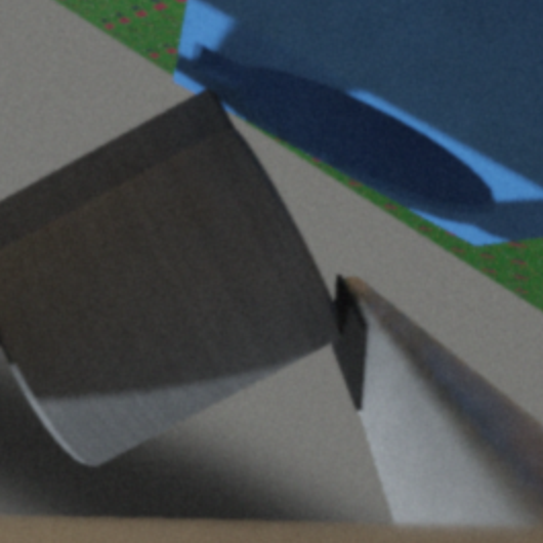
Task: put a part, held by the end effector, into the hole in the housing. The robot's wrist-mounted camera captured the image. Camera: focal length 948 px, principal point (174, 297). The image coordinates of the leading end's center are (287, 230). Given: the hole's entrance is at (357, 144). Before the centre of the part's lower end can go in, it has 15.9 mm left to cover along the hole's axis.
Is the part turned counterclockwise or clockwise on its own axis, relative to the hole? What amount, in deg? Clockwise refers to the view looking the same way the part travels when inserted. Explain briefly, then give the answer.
Across its leading end, its midline runs from (226, 114) to (350, 347)
Matched to the hole, that would run from (226, 112) to (348, 346)
So it's rolled about 4° counterclockwise
Final answer: Counterclockwise, 4°
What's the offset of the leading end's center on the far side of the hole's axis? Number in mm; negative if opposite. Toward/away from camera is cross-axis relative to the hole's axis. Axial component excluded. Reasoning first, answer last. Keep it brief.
Leading end at (287, 230), hole at (357, 144)
Gap along the axis ≈ 15.9 mm
Pushed straight in, it lands at (331, 149)
Its miss has a component of 16.5 px away from the camera
Scale that way ≈ 1.39 px/mm
Offset = 16.5 / 1.39 = 11.9 mm
Final answer: 11.9
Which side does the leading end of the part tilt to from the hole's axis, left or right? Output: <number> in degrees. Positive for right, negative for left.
34
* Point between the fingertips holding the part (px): (166, 308)
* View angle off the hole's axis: 77°
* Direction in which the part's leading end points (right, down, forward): [0.88, -0.47, -0.06]
